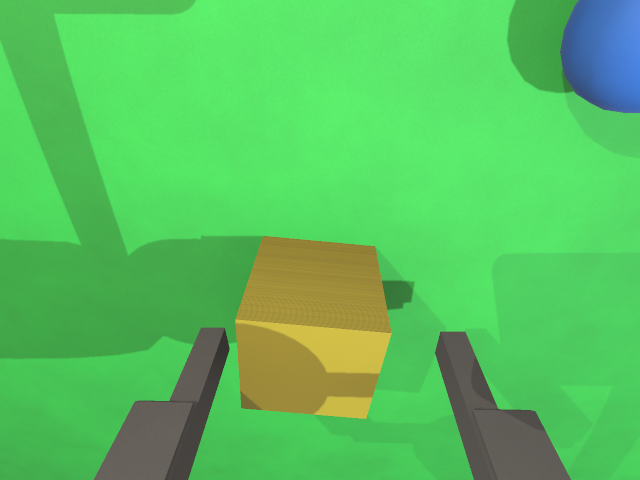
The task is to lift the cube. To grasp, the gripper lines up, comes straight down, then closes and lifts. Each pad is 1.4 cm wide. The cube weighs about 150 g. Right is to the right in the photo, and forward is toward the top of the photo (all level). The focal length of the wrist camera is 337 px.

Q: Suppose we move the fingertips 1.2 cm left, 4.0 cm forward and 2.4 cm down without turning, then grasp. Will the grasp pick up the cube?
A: No.
